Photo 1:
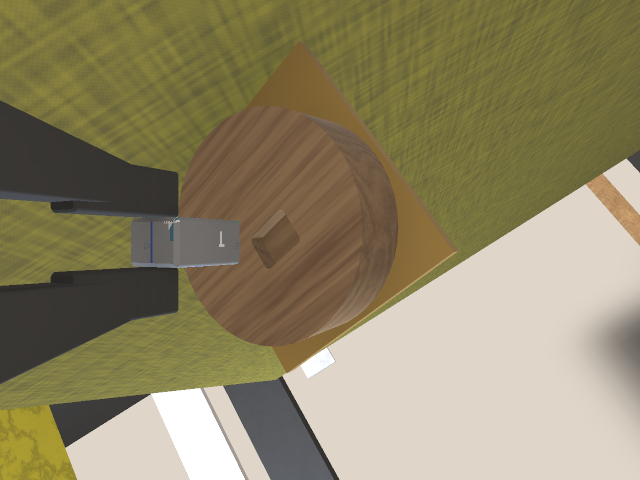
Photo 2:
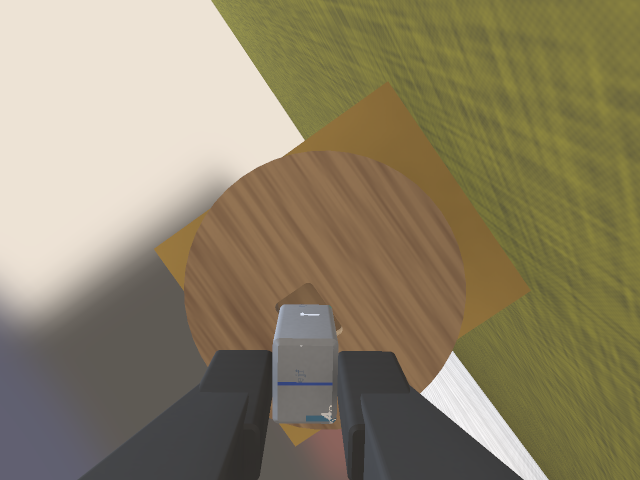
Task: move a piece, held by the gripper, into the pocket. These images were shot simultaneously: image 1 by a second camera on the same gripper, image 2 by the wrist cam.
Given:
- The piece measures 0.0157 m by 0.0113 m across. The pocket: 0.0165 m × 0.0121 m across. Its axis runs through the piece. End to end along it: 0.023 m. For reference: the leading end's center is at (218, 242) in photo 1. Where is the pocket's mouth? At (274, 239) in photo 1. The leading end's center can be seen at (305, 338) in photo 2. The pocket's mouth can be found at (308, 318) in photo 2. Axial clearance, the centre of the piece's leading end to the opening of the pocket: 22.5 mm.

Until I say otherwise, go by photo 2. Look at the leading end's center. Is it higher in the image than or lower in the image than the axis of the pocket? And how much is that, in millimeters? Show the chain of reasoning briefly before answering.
Leading end at (305, 338), pocket at (308, 318)
Gap along the axis ≈ 22.5 mm
Pushed straight in, it lands at (310, 314)
Its miss has a component of 3.4 px toward the top of the picture
Scale that way ≈ 3.68 px/mm
Offset = 3.4 / 3.68 = 0.9 mm
Answer: Higher, 0.9 mm

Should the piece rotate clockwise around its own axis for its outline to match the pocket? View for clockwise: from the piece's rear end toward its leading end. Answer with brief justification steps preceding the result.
Across its leading end, its midline runs from (284, 337) to (327, 338)
Matched to the pocket, that would run from (288, 349) to (323, 326)
So it's rolled about 36° clockwise
Answer: No

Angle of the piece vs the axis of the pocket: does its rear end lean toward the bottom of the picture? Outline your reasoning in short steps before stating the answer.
Leading end at (305, 338)
20 mm back along its center line: (305, 377)
If it were straight, that would be at (298, 369)
The difference has a component of 8.6 px toward the bottom of the picture
At about 5.51 px/mm, that's 8.6 / 5.51 = 1.6 mm
Its rear end leans asin(1.6 / 20) = 5° that way, so its leading end points toward the top of the picture
Answer: Yes

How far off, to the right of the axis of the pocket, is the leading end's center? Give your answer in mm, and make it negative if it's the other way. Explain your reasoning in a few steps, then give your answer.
Leading end at (305, 338), pocket at (308, 318)
Gap along the axis ≈ 22.5 mm
Pushed straight in, it lands at (310, 314)
Its miss has a component of 2.1 px right
Scale that way ≈ 3.73 px/mm
Offset = 2.1 / 3.73 = 0.6 mm
Answer: 0.6
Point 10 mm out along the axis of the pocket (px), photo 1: (252, 241)
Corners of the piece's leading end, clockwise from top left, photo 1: (199, 225), (239, 224), (239, 260), (199, 259)
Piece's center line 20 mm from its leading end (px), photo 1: (160, 242)
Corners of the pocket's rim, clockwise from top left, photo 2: (272, 305), (309, 280), (344, 330), (308, 355)
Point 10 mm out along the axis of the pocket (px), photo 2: (306, 327)
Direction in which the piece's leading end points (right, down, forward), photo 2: [-0.02, -0.15, 0.99]
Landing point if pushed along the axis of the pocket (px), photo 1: (272, 238)
